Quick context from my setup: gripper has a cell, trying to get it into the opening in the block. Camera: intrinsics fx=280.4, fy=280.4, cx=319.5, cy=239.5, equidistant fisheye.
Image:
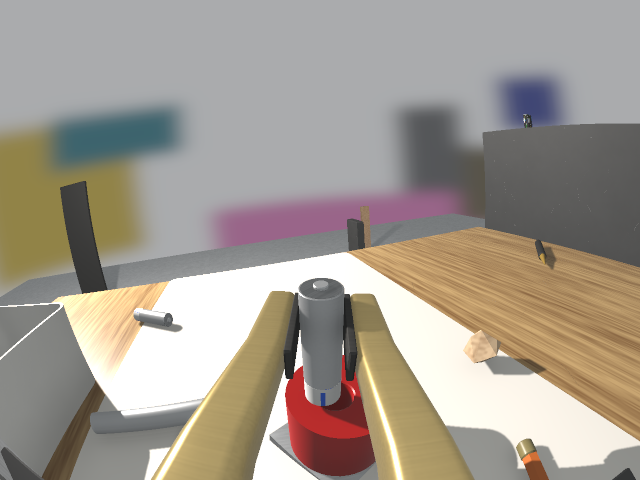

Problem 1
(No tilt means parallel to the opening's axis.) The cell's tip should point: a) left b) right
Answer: a

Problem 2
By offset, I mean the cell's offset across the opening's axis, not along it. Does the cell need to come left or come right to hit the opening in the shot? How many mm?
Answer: Right, 4.7 mm

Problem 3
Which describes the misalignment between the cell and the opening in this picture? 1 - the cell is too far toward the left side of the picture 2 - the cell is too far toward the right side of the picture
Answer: 1

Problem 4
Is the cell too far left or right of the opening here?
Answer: left

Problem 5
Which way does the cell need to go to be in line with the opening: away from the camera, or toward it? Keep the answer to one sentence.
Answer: It needs to go away from the camera.

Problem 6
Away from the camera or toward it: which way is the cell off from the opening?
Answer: toward
